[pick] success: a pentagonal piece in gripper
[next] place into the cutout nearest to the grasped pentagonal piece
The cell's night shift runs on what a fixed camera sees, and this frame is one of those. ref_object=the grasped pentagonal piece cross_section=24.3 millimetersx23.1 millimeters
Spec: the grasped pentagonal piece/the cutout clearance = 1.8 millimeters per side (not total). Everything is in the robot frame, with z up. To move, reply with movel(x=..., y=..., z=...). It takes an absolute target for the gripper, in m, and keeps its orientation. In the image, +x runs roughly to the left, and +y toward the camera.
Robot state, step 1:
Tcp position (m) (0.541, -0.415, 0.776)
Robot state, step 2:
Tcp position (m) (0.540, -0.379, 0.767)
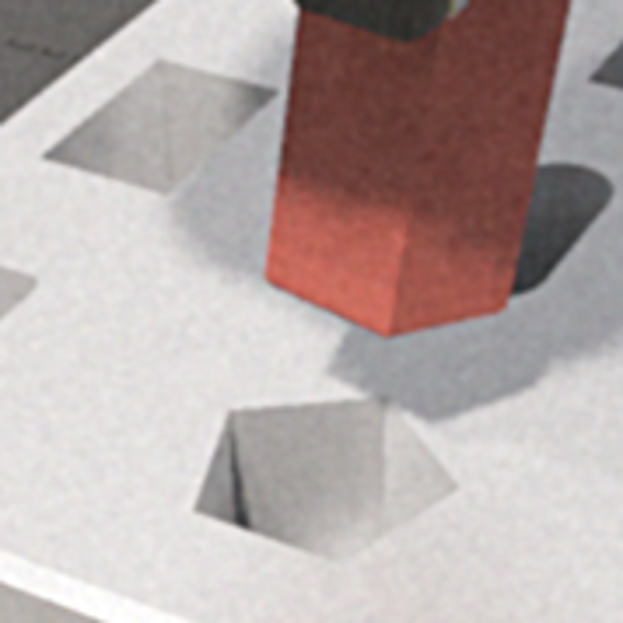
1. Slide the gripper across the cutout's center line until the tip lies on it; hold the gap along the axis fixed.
movel(x=0.547, y=-0.375, z=0.767)
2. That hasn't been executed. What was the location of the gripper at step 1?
(0.541, -0.415, 0.776)
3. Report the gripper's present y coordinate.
-0.379
